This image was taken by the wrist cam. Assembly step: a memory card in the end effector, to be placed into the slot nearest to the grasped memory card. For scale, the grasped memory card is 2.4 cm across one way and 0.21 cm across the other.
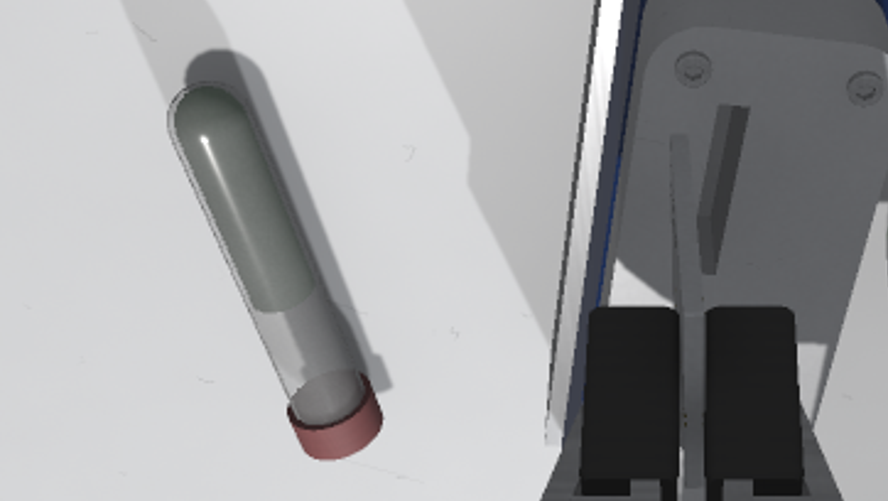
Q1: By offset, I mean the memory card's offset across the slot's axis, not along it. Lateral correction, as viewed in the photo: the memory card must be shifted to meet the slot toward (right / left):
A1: Right

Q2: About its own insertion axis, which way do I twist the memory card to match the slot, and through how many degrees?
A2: Clockwise, through 9 degrees.

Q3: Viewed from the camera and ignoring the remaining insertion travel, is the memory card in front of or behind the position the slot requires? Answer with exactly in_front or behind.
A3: in_front

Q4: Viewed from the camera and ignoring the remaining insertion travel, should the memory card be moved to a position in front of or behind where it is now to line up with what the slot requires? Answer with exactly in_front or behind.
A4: behind
